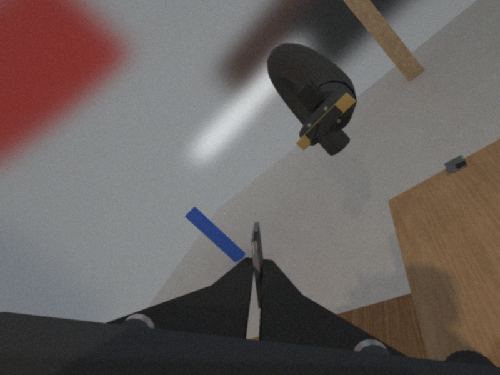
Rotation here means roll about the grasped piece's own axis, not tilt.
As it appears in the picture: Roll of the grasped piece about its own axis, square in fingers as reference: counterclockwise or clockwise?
Counterclockwise
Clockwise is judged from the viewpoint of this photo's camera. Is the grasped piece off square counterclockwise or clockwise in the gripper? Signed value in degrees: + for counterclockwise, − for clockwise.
11
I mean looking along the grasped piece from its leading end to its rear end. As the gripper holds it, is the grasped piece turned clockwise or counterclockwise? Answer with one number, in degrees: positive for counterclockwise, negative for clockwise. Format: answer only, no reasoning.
-11
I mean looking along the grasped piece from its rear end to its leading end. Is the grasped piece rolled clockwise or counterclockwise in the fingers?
Counterclockwise
